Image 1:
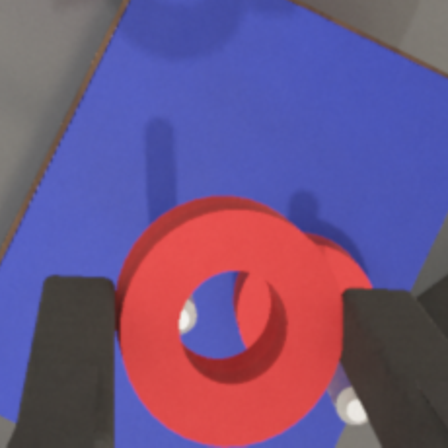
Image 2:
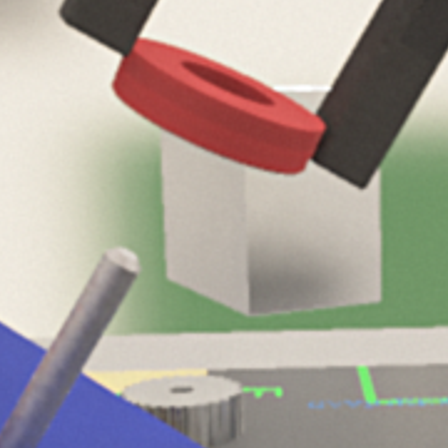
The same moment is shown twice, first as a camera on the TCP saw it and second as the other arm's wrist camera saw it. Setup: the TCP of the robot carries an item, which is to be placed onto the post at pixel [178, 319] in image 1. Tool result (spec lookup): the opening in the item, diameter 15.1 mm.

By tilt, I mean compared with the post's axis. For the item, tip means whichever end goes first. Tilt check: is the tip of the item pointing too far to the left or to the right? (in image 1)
left

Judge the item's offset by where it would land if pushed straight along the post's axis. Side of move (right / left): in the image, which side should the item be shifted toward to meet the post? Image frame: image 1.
Left

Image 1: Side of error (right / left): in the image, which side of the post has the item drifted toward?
Right

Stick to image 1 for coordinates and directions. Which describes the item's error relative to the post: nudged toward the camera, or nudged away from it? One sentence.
It's nudged toward the camera.
